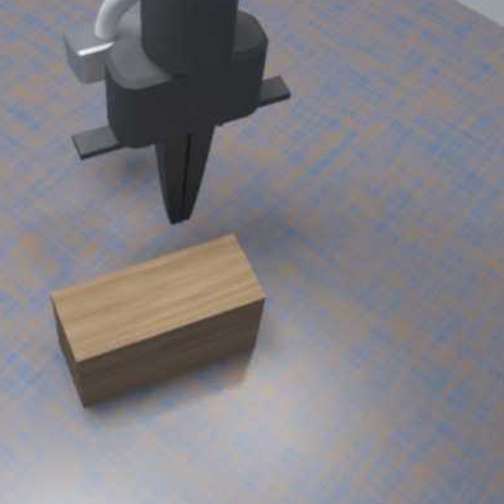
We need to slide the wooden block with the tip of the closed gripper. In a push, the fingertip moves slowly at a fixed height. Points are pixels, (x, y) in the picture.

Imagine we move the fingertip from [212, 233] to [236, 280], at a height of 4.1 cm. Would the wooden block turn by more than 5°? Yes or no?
Yes

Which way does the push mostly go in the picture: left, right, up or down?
down
